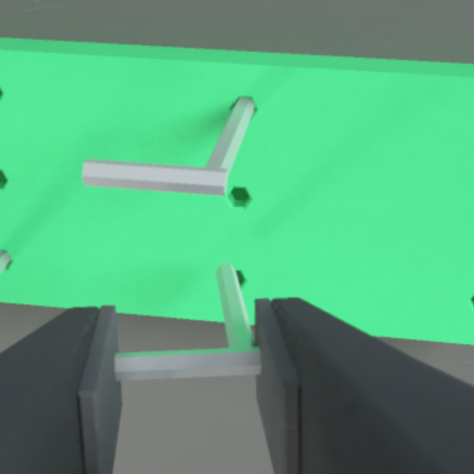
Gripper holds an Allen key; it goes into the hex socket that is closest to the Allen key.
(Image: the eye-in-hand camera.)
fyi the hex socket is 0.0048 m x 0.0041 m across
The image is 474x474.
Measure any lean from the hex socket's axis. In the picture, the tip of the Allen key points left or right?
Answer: left

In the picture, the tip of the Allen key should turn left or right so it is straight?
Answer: right

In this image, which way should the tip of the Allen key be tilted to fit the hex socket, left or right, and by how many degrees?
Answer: Right, 7 degrees

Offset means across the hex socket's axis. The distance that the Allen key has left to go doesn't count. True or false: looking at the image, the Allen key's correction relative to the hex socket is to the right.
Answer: True

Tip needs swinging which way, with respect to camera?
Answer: Toward the camera.

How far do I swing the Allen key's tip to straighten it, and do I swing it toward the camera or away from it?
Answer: 10°, toward the camera

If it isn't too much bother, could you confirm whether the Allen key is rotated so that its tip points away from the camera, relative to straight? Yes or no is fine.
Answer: Yes

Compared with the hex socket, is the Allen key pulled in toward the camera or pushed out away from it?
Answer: Pulled in

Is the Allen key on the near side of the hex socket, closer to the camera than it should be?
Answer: Yes
